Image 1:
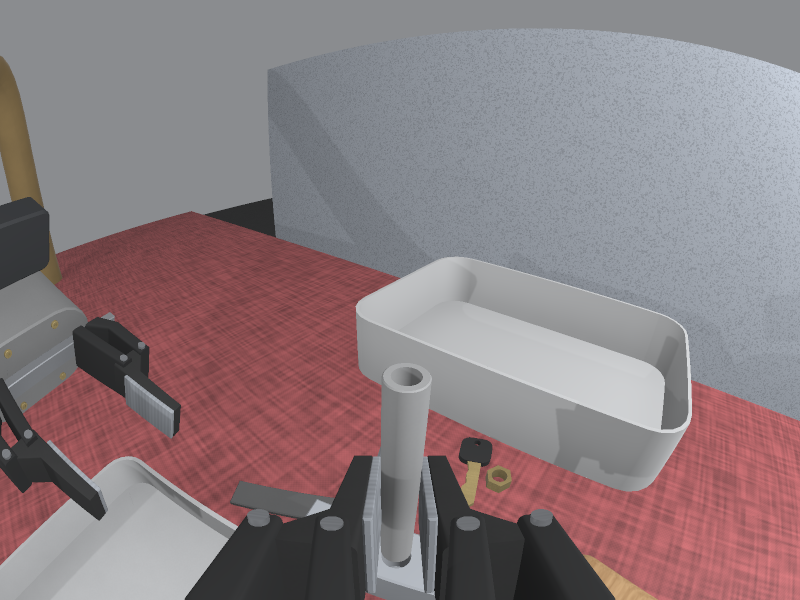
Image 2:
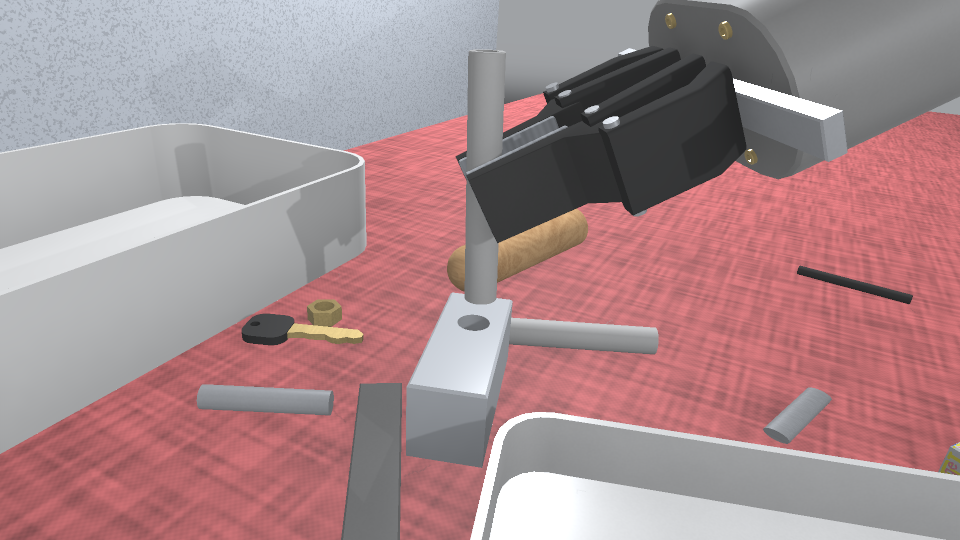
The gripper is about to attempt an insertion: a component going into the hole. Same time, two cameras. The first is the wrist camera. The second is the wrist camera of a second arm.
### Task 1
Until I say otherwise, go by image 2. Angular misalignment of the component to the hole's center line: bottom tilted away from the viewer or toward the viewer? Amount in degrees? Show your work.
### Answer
If it were straight, the component would be seen about 63° from end-on
It's seen about 64° from end-on
Its upper end leans 64 - 63 = 1° away from the viewer, so its bottom points toward the viewer
Answer: Toward, 1°
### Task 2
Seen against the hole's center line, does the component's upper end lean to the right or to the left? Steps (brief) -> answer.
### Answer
Bottom at (480, 297)
50 mm back along its center line: (484, 157)
If it were straight, that would be at (489, 157)
The difference has a component of 5.2 px to the left
At about 3.13 px/mm, that's 5.2 / 3.13 = 1.7 mm
Its upper end leans asin(1.7 / 50) = 2° that way, so its bottom points to the right
Answer: Left
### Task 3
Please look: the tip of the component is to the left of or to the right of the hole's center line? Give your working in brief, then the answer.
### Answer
Bottom at (480, 297), hole at (473, 322)
Gap along the axis ≈ 10.2 mm
Pushed straight in, it lands at (478, 322)
Its miss has a component of 5.2 px to the right
Scale that way ≈ 2.79 px/mm
Offset = 5.2 / 2.79 = 1.9 mm
Answer: Right
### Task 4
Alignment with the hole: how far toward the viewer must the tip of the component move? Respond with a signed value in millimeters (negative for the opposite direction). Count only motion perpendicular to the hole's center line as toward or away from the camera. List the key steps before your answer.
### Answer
Image 2: bottom at (480, 297), hole at (473, 322)
Image 1: bottom at (396, 549), hole at (396, 555)
Let g be the gap along the axis, d the offset away from image 2's camera, and s the offset to the right in image 2
s ≈ 1.9 mm
In image 2 it looks 9.0 mm out along the axis: 0.87 g + 0.49 d = 9.0
In image 1 it looks -0.2 mm across the axis (right is positive): 0.98 d - 0.2 s = -0.2
Solving: g = 10.2 mm, d = 0.2 mm
Answer: 0.2
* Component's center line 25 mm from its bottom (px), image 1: (398, 515)
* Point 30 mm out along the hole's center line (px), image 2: (478, 245)
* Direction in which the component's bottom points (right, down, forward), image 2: [-0.02, 0.91, 0.40]
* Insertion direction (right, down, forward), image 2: [-0.06, 0.91, 0.42]
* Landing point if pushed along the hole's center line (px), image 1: (395, 559)
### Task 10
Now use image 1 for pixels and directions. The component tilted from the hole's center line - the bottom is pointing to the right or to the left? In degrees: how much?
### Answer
Left, 1°
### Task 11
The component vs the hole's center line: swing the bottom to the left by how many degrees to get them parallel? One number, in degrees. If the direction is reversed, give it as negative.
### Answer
-1
